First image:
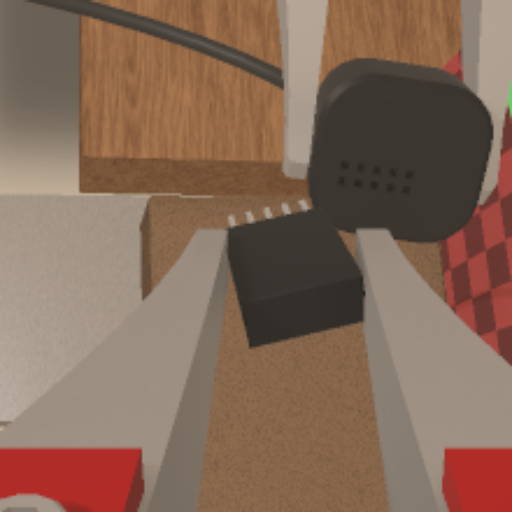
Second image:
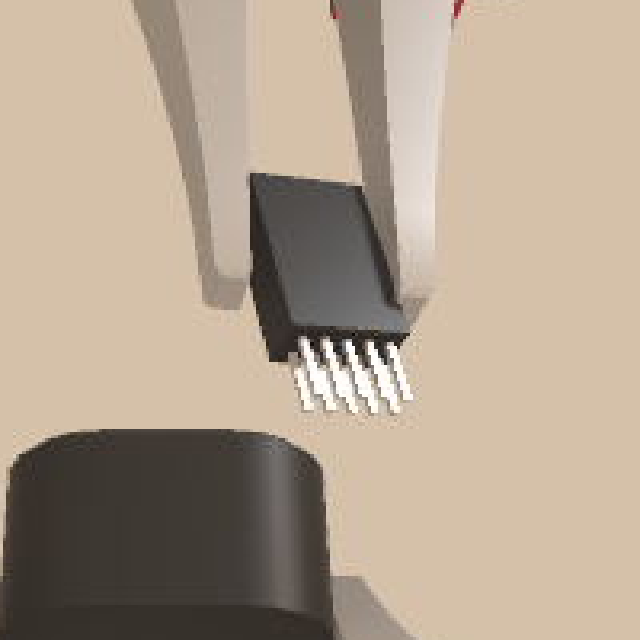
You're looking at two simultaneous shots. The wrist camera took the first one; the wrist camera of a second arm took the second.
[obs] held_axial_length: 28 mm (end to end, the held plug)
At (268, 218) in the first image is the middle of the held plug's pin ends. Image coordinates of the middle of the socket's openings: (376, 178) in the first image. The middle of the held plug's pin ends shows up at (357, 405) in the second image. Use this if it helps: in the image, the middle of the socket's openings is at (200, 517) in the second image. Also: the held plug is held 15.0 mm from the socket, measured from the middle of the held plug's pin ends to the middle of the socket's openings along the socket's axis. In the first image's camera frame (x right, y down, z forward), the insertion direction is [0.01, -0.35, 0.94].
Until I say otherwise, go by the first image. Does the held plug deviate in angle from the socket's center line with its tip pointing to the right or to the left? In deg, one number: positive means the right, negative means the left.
-9.5
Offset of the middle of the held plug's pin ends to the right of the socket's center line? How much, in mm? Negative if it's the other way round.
-16.6
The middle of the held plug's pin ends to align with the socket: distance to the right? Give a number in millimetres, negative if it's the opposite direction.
16.6
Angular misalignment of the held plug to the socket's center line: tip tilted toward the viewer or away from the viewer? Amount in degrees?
3.2 degrees toward
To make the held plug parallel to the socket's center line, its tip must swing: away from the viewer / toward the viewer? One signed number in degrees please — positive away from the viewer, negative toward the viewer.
3.2
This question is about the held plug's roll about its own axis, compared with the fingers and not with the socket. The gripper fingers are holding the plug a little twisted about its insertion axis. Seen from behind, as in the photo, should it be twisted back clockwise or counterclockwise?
Clockwise
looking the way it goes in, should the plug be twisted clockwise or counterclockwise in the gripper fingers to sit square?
clockwise
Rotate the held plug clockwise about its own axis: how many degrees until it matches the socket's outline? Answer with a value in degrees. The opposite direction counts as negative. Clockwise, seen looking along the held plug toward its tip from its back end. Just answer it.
18.6
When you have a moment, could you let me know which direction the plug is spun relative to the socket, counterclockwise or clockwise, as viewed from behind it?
Counterclockwise
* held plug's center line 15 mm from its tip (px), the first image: (285, 262)
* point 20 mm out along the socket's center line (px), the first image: (390, 222)
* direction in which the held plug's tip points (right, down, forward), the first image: [-0.16, -0.37, 0.91]
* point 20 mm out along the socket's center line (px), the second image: (198, 341)
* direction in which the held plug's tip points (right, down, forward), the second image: [0.17, 0.88, -0.44]
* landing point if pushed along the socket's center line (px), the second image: (368, 536)
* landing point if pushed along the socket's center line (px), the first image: (270, 186)
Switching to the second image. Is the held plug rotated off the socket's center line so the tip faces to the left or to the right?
right
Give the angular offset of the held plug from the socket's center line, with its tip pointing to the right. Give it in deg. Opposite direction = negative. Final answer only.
10.0
